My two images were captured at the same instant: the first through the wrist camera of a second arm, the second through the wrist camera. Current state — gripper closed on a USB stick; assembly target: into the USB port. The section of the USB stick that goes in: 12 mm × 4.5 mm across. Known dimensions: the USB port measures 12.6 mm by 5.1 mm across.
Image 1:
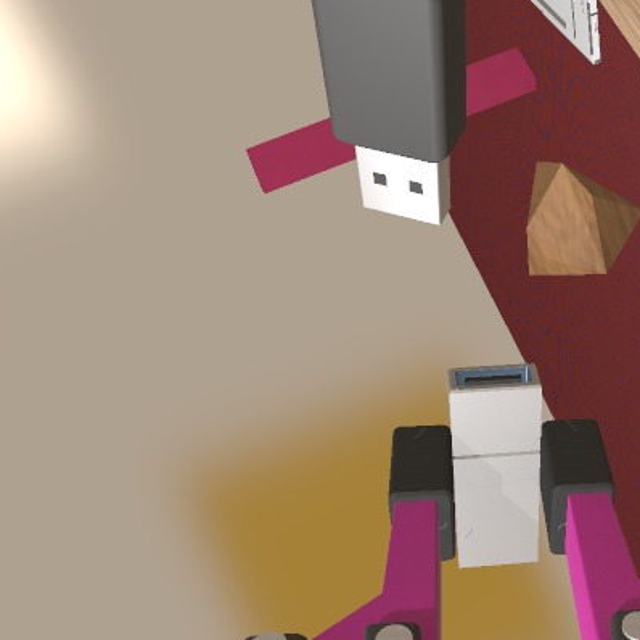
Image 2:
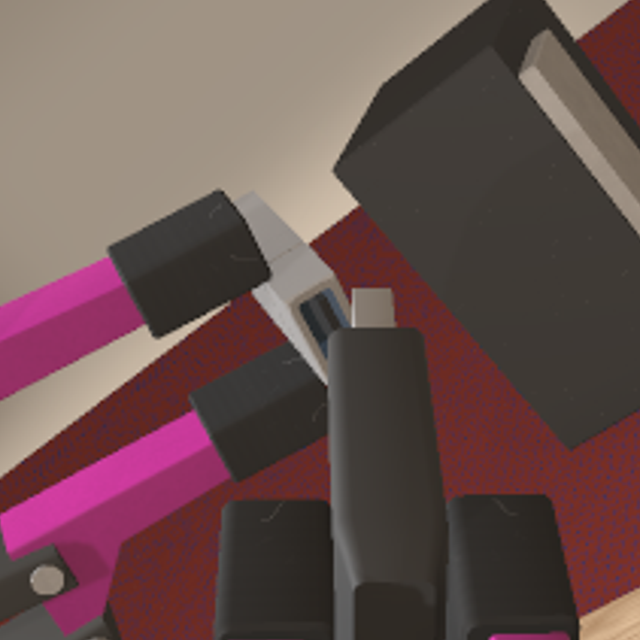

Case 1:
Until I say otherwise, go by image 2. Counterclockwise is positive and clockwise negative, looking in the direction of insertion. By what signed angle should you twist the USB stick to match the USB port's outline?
+24°

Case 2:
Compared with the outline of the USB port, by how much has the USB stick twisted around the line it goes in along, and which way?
Clockwise, 24°.

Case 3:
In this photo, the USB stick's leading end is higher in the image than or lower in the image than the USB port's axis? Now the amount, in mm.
higher, 11 mm

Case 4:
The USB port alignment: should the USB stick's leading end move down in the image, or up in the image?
down

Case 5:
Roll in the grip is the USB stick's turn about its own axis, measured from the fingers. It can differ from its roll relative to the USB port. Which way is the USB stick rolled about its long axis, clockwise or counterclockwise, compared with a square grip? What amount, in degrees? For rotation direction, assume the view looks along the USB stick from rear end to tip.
0°

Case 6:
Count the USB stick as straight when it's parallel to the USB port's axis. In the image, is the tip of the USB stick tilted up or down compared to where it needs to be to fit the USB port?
up

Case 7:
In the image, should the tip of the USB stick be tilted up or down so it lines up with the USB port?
down

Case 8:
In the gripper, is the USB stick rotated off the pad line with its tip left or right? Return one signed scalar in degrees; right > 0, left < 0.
0

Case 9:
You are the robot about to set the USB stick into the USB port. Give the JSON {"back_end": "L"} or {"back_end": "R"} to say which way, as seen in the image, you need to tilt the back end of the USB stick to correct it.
{"back_end": "R"}

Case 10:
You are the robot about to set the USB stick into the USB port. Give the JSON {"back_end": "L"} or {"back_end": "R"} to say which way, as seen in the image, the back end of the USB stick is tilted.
{"back_end": "L"}

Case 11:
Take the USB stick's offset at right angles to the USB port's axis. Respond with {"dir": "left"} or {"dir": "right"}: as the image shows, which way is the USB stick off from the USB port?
{"dir": "left"}

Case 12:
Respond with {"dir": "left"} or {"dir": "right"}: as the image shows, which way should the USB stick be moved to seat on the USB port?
{"dir": "right"}
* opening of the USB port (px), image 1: (493, 376)
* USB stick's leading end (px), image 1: (407, 207)
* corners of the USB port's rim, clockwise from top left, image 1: (455, 371), (528, 366), (532, 382), (456, 386)
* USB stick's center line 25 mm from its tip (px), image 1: (392, 33)
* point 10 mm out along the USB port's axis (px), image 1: (492, 322)
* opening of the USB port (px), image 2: (333, 334)
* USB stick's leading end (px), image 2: (371, 334)
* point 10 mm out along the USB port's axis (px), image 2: (358, 361)
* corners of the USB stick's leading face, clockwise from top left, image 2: (351, 287), (391, 286), (391, 380), (352, 381)
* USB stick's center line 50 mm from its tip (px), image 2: (393, 620)
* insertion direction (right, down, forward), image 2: [-0.36, -0.47, 0.80]
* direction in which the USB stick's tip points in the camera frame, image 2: [-0.07, -0.62, 0.78]
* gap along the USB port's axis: 29 mm
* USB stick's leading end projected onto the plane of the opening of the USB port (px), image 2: (297, 256)
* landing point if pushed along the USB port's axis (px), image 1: (420, 379)
